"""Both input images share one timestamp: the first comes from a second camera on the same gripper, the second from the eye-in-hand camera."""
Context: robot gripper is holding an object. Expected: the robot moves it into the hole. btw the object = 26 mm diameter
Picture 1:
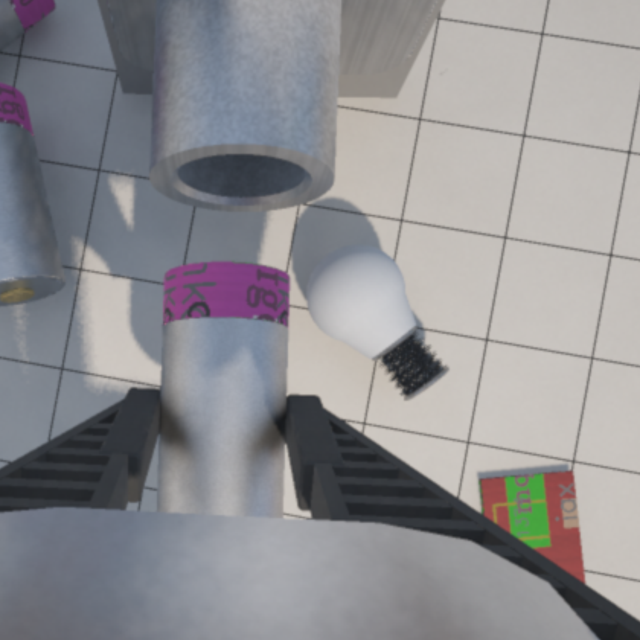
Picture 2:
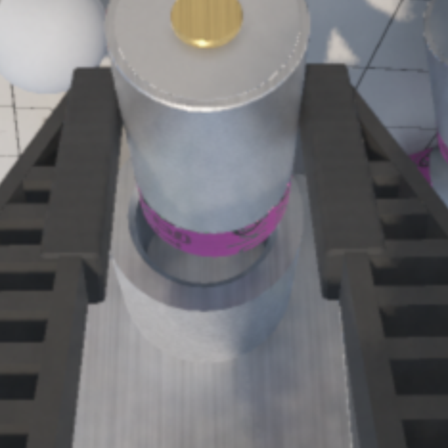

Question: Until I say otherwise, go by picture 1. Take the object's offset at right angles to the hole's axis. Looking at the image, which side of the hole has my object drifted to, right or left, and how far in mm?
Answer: Left, 2.2 mm

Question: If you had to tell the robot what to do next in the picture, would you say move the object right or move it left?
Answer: I'd say move it right.

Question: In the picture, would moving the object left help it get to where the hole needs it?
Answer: No

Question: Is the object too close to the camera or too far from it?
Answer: Too close
